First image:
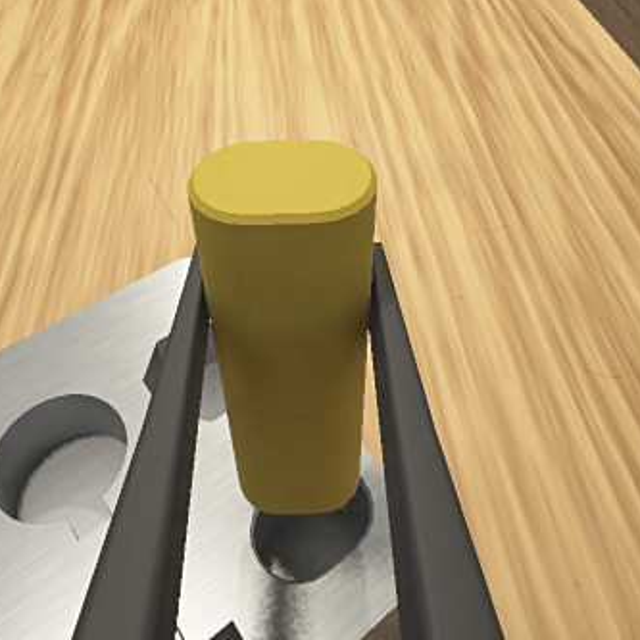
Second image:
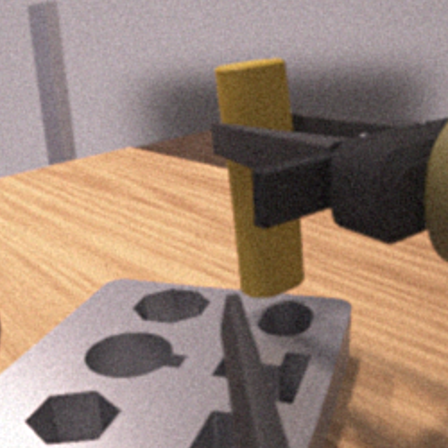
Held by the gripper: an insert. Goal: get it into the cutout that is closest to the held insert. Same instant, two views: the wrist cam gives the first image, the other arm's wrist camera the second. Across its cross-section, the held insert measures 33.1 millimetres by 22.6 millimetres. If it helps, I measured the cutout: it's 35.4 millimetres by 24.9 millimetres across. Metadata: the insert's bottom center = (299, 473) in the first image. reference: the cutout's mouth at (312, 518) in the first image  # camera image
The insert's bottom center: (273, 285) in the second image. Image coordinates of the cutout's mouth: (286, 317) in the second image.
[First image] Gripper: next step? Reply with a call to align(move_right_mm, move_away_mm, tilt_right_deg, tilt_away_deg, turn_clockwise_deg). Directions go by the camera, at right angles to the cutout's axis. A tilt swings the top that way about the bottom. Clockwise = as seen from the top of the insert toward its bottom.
align(4.1, -5.2, 2, -2, -36)
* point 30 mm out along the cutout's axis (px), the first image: (315, 469)
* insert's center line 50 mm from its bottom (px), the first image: (293, 363)
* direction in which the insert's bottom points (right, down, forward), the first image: [0.02, 0.78, 0.63]
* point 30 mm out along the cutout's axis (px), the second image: (286, 260)
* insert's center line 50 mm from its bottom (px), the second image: (264, 184)
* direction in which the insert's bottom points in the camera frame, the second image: [0.16, 0.94, 0.31]
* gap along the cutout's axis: 16 mm
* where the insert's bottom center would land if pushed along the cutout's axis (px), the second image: (273, 315)
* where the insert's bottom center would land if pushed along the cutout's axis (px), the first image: (298, 498)
